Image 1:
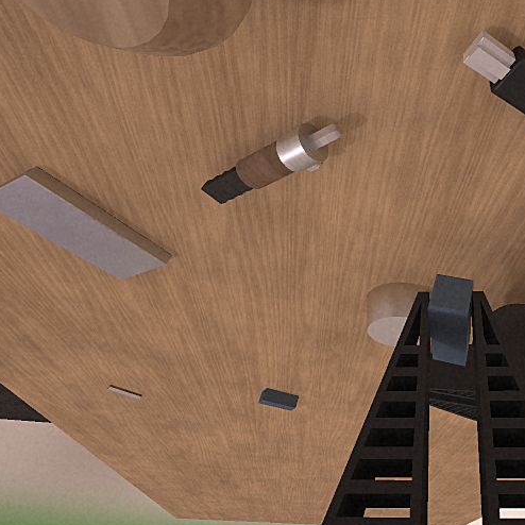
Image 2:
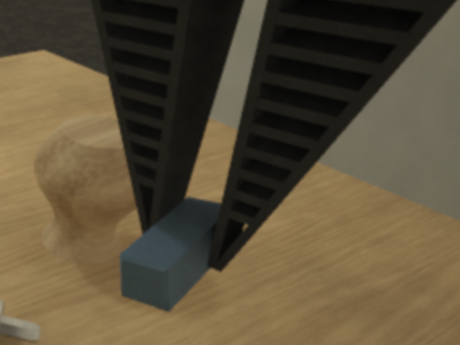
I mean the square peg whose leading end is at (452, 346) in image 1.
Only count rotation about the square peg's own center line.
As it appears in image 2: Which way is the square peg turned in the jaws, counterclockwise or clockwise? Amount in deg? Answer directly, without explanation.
counterclockwise, 12°
